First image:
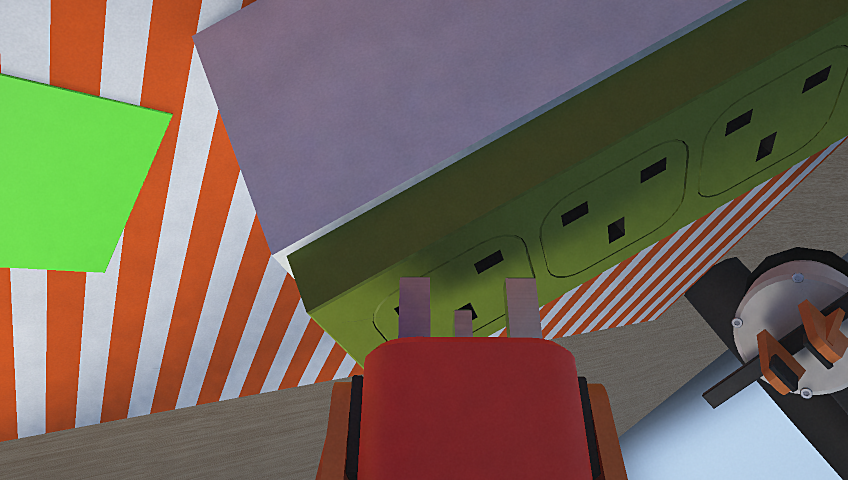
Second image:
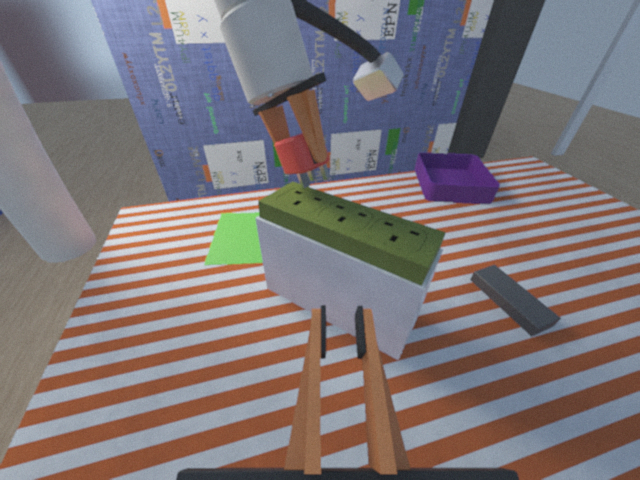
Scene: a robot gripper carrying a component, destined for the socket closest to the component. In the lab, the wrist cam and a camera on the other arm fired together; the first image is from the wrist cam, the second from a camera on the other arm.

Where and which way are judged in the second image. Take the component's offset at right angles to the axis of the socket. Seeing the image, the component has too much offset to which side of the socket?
The right

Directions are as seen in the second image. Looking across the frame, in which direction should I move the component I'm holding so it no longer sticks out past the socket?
To the left.

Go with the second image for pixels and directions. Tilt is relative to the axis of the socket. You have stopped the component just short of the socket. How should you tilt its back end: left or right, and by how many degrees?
Right, 20°

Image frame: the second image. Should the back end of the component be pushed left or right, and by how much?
Right, 20°

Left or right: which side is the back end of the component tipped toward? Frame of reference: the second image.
Left

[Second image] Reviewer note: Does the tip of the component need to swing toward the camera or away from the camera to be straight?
The tip needs to swing 14° away from the camera.

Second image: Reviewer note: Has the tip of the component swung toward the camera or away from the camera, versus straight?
The tip has swung 14° toward the camera.

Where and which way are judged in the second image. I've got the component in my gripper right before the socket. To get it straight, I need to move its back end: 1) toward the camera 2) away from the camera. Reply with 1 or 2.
1

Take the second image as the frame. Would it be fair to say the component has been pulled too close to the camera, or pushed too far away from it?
pushed

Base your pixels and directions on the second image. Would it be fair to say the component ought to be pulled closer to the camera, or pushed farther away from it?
pulled
